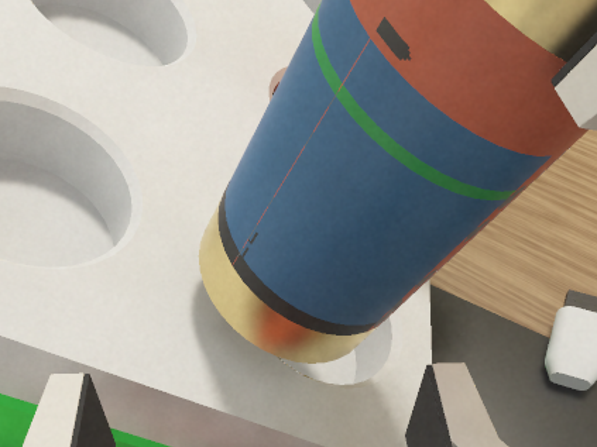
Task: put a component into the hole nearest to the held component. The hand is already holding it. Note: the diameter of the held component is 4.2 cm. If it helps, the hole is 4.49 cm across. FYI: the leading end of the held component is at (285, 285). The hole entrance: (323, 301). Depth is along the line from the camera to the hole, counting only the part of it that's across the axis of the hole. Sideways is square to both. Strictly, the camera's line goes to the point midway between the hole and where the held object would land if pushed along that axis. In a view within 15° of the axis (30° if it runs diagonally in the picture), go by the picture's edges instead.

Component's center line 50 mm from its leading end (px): (425, 100)
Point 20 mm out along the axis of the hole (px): (369, 252)
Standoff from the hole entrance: 10 mm
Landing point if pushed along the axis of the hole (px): (266, 309)
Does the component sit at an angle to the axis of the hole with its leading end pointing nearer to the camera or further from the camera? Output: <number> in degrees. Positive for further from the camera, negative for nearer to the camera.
1.4
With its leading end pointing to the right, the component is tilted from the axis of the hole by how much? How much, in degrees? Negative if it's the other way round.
1.1
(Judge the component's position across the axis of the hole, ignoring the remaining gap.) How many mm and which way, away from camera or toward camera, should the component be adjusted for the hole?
15 mm away from the camera.
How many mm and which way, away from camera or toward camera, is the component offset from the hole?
15 mm toward the camera.
